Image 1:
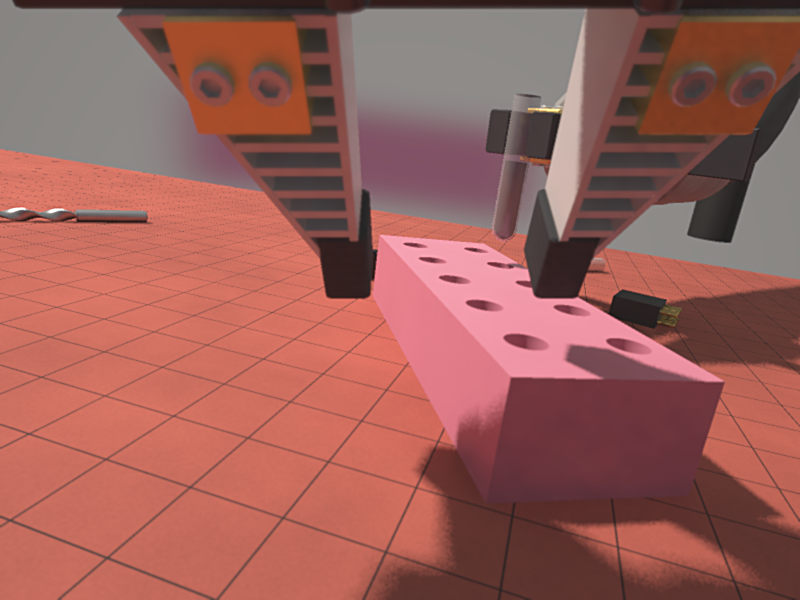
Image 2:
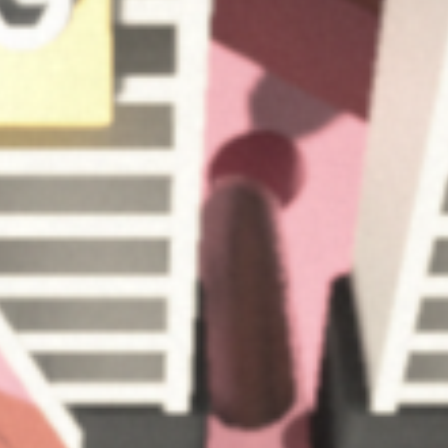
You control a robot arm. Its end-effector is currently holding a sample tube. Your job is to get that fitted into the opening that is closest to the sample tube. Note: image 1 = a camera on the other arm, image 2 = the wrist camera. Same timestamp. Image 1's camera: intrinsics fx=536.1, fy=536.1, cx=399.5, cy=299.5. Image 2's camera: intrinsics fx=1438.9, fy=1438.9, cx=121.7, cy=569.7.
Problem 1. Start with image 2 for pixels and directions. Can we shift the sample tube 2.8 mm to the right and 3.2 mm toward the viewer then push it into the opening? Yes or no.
No. That move goes the wrong way. Move the sample tube 2.8 mm to the right and 3.2 mm away from the viewer. Then slide it straight in.
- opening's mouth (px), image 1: (500, 265)
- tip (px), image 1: (502, 240)
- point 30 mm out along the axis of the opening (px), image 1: (514, 188)
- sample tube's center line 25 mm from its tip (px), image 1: (513, 176)
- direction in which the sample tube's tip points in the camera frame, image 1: [-0.12, 0.95, 0.28]
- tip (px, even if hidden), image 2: (232, 199)
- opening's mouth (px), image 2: (256, 175)
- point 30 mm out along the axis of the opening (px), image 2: (277, 350)
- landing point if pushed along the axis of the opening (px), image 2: (228, 152)
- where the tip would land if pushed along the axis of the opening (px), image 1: (498, 262)
